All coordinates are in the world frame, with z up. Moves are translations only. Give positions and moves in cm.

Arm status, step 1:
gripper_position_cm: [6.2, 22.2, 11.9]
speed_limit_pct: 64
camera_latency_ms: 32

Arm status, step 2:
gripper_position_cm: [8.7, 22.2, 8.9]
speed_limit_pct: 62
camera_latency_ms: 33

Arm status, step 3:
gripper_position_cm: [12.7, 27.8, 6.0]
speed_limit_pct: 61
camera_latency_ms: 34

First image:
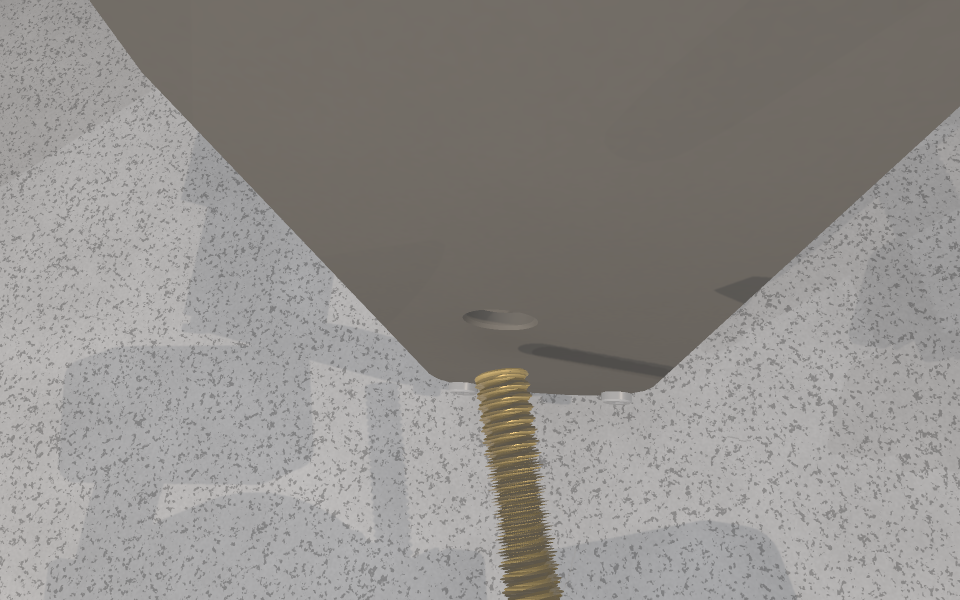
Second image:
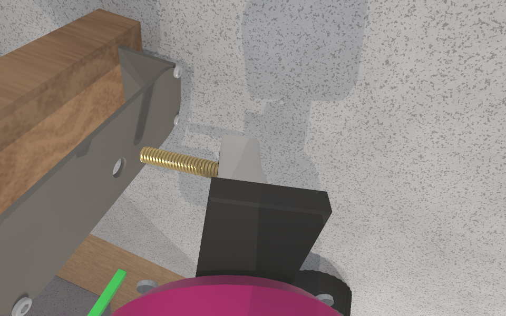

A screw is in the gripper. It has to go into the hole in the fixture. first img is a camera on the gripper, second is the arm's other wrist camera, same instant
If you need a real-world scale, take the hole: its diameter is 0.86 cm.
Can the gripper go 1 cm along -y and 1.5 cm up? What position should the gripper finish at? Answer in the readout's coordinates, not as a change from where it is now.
[12.7, 26.8, 7.5]
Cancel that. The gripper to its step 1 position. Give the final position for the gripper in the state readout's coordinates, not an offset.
[6.2, 22.2, 11.9]
